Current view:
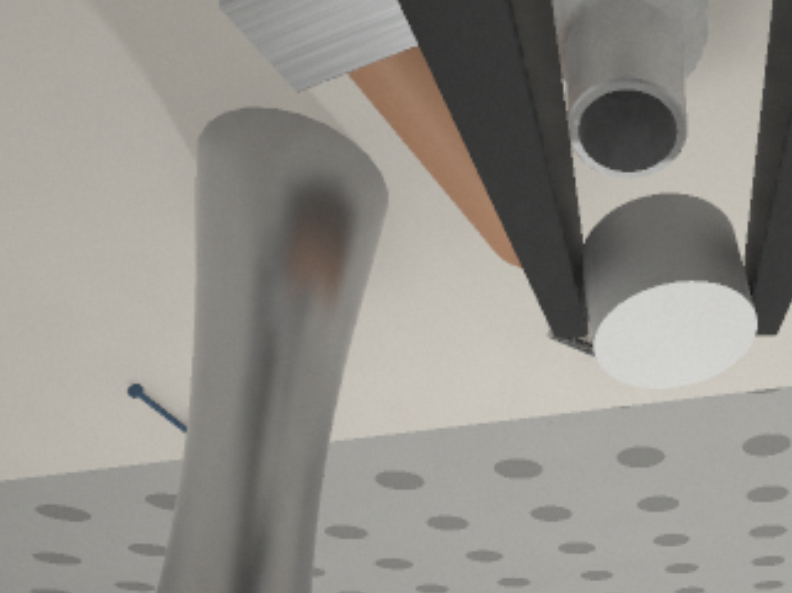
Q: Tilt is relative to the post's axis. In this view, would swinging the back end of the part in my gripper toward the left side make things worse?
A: No

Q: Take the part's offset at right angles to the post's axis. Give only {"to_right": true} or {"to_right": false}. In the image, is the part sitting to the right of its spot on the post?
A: {"to_right": true}

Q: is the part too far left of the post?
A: no

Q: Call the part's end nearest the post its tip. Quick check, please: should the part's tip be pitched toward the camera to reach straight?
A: Yes

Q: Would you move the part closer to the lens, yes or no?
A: Yes

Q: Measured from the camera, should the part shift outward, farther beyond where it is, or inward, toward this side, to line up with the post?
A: Inward
